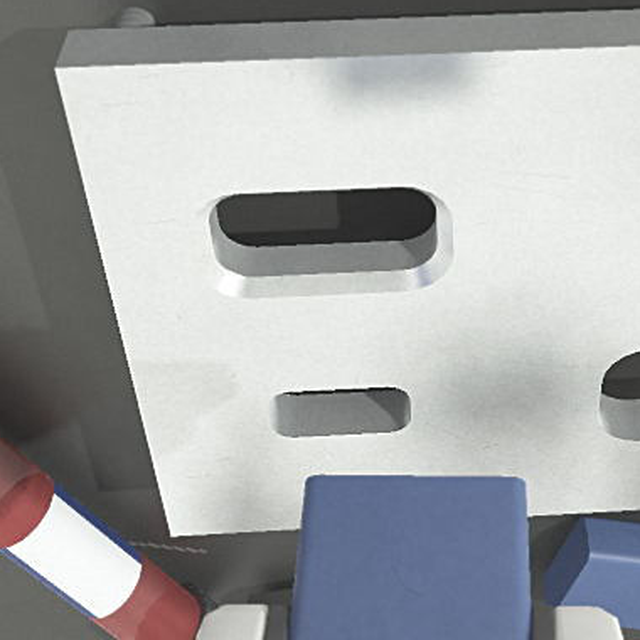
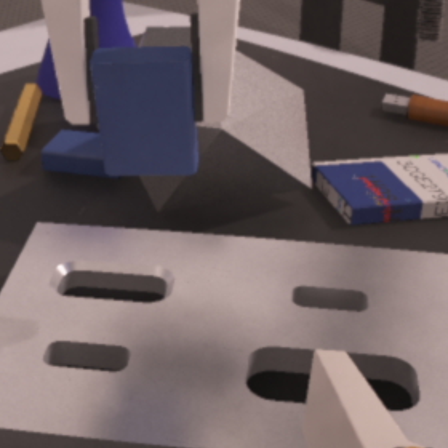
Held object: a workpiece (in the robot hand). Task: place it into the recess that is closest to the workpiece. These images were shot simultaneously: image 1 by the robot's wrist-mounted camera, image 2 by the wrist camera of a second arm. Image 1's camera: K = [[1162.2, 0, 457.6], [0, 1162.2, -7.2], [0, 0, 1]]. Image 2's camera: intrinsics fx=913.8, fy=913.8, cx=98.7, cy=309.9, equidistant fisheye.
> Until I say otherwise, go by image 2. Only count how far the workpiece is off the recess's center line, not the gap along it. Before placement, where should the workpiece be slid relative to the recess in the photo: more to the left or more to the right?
It should be slid more to the left.

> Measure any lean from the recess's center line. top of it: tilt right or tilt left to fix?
right

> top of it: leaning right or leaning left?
left

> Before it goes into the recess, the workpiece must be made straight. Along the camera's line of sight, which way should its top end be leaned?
Away from the camera

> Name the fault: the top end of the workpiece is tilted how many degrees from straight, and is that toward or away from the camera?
8 degrees toward the camera

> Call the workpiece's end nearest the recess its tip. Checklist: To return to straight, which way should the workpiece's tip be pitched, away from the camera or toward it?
The tip should be pitched 8° toward the camera.

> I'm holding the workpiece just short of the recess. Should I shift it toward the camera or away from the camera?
I should shift it away from the camera.

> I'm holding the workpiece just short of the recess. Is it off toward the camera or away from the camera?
It's off toward the camera.

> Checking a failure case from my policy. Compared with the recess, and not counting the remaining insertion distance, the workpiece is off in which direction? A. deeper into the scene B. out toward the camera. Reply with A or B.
B
